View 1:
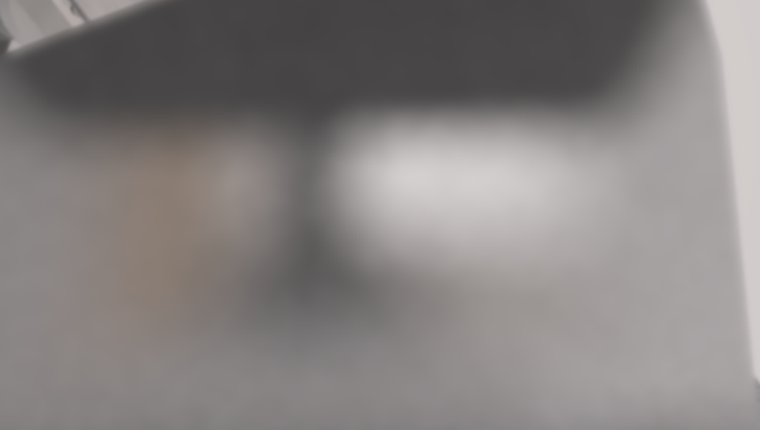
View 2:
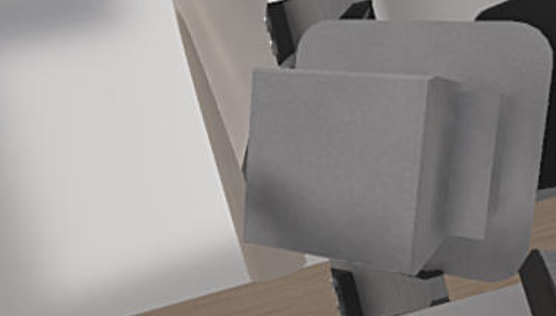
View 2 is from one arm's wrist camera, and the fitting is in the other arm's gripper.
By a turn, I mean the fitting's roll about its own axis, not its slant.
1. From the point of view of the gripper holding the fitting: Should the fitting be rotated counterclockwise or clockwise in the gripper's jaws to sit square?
Clockwise
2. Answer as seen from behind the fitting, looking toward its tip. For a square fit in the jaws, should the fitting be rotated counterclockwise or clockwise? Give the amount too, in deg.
20 degrees clockwise
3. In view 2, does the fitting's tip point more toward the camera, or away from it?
Toward
